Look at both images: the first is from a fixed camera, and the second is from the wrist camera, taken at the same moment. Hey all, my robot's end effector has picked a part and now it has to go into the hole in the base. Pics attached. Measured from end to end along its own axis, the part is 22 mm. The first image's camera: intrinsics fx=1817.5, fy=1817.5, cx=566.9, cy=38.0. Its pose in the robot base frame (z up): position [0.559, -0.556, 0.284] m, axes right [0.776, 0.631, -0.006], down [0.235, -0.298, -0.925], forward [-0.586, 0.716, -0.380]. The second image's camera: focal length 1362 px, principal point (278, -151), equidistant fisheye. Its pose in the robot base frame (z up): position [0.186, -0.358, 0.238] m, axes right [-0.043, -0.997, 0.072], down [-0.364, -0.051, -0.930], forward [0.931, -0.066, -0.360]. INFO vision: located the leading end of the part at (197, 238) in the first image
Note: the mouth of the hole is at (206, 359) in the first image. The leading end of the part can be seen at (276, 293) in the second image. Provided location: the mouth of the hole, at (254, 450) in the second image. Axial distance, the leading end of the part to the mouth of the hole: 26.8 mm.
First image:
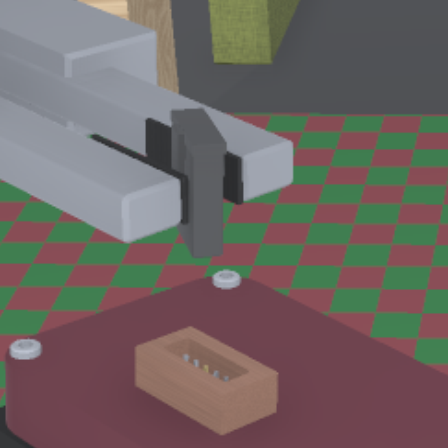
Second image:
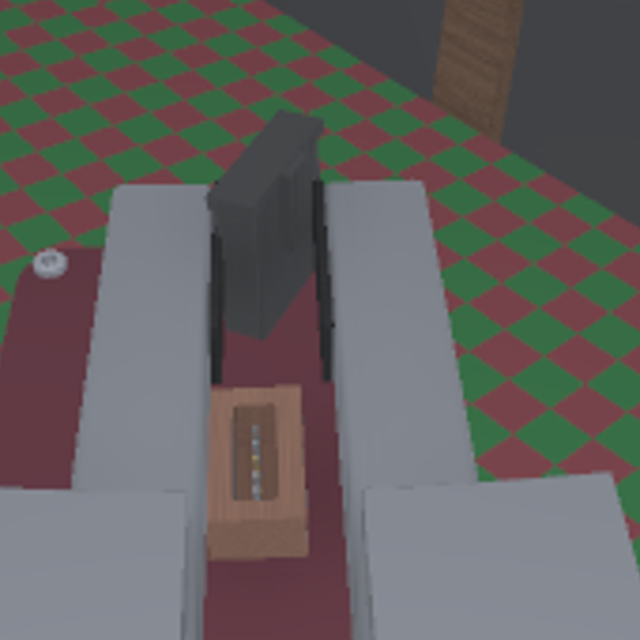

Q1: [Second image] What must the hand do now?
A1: Roll the part 27 degrees counterclockwise, as seen from its tail end. Shift the part 4.6 mm left and 2.2 mm to the near side. Then guide it straight in.

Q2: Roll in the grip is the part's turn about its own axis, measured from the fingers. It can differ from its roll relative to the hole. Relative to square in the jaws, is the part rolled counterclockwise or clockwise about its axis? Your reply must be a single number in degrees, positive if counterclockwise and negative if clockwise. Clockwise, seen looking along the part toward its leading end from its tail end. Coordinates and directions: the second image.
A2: -27
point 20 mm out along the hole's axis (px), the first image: (207, 262)
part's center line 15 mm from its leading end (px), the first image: (197, 161)
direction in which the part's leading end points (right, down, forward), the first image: [-0.06, 0.96, 0.28]
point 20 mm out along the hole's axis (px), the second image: (244, 346)
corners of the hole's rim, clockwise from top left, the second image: (232, 405), (276, 403), (278, 499), (231, 501)
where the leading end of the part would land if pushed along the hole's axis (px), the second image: (286, 437)
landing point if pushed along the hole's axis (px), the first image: (195, 371)

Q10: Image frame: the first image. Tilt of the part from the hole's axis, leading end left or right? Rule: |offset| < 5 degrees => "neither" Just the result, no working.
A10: neither

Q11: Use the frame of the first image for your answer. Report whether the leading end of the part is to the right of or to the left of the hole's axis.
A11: left
